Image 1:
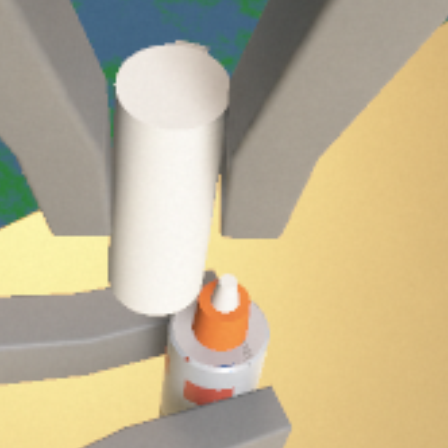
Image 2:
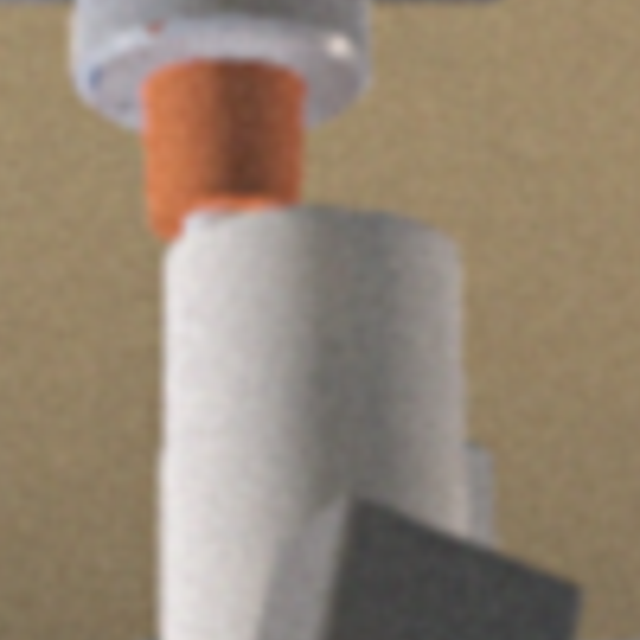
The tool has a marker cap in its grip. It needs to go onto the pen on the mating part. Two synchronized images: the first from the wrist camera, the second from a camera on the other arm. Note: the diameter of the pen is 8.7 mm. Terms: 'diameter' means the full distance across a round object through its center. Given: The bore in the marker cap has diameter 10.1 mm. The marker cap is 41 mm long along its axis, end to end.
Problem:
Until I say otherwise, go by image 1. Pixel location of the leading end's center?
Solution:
(154, 276)
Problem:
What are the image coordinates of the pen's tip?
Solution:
(228, 281)
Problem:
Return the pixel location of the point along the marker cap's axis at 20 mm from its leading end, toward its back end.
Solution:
(163, 193)
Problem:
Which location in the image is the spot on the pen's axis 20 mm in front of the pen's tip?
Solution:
(243, 196)
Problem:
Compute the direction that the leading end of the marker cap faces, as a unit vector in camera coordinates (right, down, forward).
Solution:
[-0.06, 0.58, 0.81]
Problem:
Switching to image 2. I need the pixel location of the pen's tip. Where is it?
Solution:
(227, 316)
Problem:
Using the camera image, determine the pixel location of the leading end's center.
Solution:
(313, 255)
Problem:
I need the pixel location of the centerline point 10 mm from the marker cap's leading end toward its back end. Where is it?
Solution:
(314, 457)
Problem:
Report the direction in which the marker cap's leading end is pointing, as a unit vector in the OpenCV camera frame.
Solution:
[0.01, -0.92, 0.40]
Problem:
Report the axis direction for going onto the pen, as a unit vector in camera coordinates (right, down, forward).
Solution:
[-0.01, -0.92, 0.40]
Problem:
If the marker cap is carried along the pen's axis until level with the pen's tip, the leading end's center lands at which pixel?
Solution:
(313, 249)
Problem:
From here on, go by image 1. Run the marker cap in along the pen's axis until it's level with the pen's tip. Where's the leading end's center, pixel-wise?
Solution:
(154, 277)
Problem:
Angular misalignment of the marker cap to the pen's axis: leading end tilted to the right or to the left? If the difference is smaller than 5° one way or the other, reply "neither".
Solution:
neither
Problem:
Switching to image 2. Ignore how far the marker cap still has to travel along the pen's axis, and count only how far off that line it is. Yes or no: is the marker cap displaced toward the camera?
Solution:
Yes
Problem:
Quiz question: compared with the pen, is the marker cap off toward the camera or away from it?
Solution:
Toward it
